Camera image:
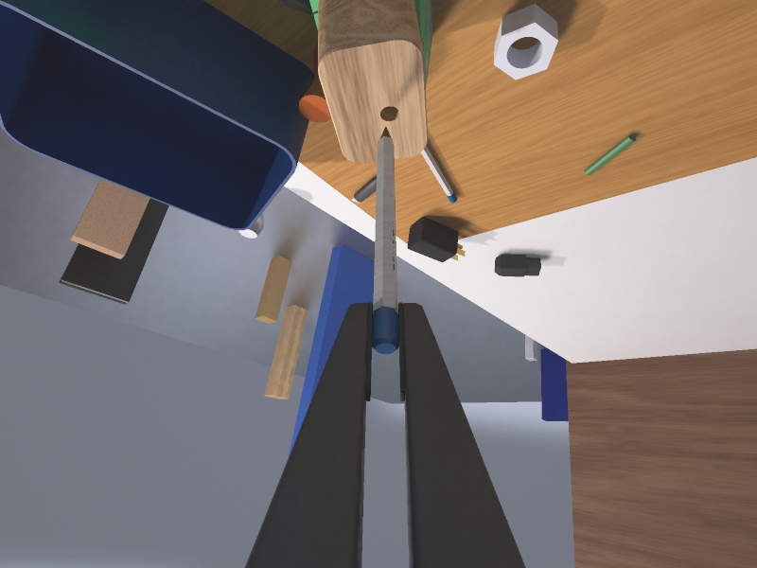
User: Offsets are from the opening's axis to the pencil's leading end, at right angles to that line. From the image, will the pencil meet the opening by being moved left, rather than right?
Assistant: No

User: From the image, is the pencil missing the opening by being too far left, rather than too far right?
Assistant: Yes

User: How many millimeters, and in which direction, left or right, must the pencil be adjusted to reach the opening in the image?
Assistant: 2 mm, right

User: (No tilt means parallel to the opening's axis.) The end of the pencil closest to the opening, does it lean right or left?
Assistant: It leans right.

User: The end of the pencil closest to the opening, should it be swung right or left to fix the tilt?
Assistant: It should be swung left.

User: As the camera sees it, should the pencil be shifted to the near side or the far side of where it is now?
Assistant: the near side

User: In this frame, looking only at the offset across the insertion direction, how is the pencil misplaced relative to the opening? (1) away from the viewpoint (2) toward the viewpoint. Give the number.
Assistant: 1

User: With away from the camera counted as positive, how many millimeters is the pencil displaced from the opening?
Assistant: 1 mm

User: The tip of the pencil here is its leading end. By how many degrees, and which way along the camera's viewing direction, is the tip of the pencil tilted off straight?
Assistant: 16° away from the camera

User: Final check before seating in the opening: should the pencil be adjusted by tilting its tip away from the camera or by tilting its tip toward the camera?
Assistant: It should be adjusted by tilting its tip 16° toward the camera.

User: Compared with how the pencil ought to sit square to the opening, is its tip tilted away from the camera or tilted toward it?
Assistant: Away from the camera
